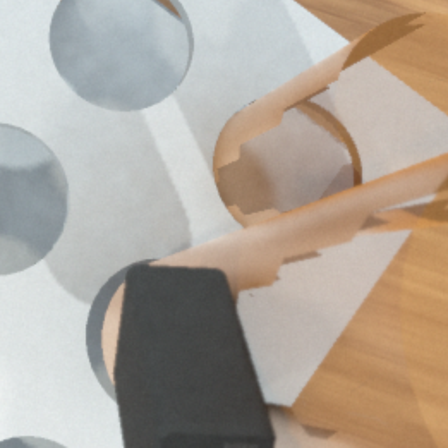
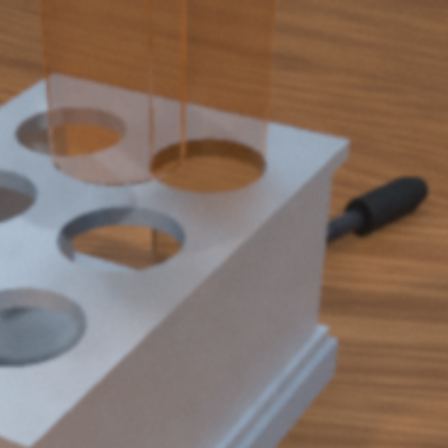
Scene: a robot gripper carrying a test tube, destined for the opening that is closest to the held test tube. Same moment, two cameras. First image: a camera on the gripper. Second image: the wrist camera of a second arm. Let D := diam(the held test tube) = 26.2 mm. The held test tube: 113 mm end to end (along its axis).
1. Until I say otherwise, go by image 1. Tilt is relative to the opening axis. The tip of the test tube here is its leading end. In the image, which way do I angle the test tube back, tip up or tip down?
Tip up
